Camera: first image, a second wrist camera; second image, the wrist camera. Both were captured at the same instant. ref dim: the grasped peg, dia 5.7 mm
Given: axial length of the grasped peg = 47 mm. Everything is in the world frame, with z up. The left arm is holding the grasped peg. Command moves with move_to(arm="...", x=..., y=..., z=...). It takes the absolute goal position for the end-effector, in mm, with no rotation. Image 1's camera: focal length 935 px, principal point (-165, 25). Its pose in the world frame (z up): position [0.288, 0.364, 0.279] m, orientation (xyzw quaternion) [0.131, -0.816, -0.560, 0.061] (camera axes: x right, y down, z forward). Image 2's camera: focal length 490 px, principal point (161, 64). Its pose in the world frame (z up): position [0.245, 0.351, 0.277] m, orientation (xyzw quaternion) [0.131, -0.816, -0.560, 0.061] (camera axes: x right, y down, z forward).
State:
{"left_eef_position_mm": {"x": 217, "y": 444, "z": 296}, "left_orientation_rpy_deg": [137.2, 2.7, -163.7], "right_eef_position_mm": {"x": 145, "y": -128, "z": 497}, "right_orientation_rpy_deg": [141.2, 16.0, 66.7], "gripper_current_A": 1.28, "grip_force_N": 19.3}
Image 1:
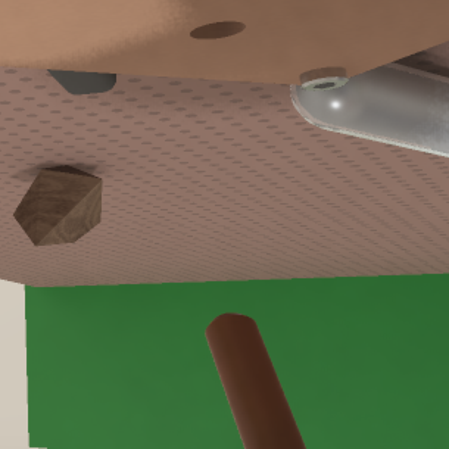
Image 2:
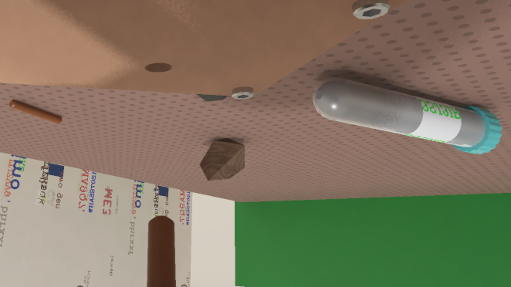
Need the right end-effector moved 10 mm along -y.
move_to(arm="right", x=145, y=-138, z=497)
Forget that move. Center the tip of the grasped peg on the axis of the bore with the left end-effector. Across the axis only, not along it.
move_to(arm="left", x=219, y=434, z=296)
